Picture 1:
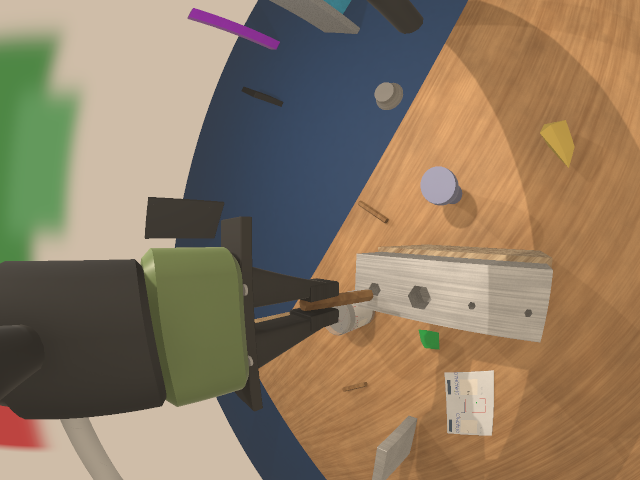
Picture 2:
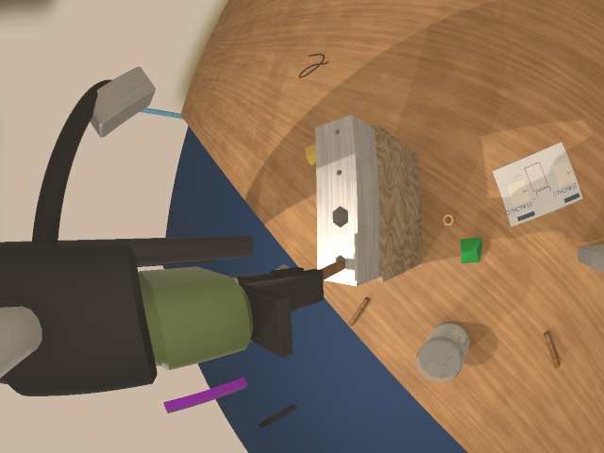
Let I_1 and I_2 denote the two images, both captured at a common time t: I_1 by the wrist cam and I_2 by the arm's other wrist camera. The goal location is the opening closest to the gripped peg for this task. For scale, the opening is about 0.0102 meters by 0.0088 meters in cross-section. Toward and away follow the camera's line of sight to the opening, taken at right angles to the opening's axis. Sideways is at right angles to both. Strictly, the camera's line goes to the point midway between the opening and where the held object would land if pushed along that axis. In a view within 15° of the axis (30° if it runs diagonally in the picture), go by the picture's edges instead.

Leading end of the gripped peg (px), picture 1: (369, 294)
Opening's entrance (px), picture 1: (374, 289)
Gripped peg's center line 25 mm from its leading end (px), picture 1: (342, 298)
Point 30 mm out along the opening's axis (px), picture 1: (348, 296)
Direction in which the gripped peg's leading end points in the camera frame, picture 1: [0.83, 0.03, 0.56]
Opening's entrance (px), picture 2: (340, 261)
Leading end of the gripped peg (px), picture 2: (341, 264)
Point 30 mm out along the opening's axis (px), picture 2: (315, 266)
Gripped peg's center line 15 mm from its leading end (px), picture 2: (329, 271)
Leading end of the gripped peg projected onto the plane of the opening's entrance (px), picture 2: (344, 264)
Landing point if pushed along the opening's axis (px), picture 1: (372, 294)

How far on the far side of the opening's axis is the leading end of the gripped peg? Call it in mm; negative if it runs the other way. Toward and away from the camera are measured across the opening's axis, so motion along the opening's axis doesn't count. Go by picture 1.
3.2

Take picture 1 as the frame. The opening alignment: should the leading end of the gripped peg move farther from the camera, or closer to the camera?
Closer

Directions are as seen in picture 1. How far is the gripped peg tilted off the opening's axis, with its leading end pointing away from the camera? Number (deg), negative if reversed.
-9

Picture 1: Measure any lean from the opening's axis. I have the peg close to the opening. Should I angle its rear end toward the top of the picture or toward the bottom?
Bottom

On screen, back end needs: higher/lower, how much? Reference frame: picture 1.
Lower, 6°

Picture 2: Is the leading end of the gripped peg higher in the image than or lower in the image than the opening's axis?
Lower

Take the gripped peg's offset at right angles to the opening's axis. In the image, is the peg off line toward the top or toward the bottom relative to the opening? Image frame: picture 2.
Toward the bottom
